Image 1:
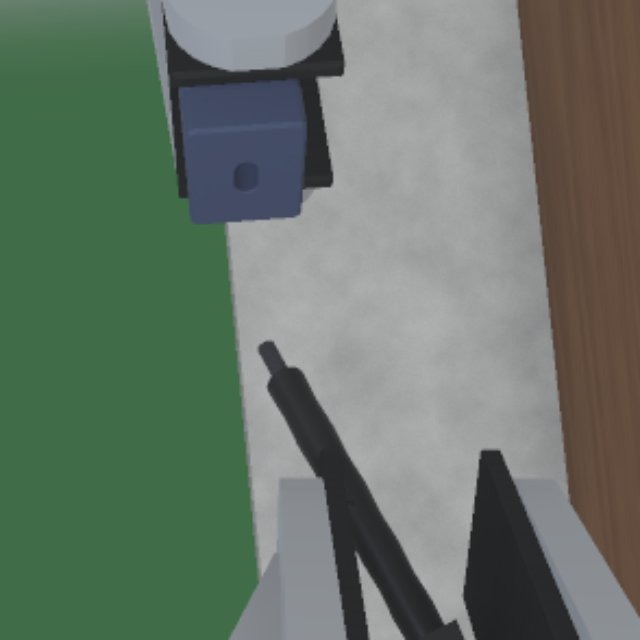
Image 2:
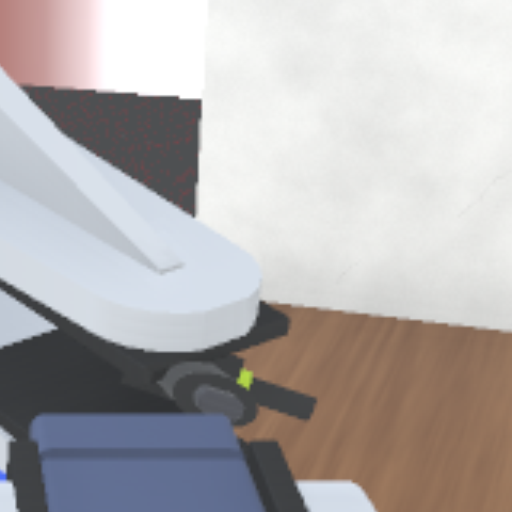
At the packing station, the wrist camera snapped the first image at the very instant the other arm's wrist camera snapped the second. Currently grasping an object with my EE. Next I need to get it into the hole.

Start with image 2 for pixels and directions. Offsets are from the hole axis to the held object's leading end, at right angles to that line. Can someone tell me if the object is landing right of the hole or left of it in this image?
It's landing right of it.
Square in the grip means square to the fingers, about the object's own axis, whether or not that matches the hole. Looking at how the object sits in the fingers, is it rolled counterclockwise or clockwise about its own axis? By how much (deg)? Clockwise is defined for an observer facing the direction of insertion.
counterclockwise, 16°
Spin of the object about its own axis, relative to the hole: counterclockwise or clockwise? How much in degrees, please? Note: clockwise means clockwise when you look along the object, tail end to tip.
counterclockwise, 17°
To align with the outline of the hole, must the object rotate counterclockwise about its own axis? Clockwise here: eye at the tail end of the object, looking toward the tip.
no
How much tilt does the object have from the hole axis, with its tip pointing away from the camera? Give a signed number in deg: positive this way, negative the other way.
-21
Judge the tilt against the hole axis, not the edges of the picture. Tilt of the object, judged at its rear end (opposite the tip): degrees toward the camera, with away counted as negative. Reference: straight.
-21°
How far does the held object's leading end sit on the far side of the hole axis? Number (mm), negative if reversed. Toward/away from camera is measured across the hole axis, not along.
4.2
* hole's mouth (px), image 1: [246, 178]
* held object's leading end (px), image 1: [267, 348]
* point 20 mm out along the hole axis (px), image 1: [265, 327]
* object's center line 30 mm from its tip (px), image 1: [396, 581]
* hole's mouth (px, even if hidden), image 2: [125, 488]
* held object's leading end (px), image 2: [221, 405]
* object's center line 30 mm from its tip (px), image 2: [188, 376]
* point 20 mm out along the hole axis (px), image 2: [97, 374]
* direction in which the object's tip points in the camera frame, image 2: [-0.08, 0.15, -0.99]
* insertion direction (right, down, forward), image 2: [0.00, 0.48, -0.88]
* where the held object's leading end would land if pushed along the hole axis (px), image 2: [256, 498]
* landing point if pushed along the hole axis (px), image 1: [253, 237]
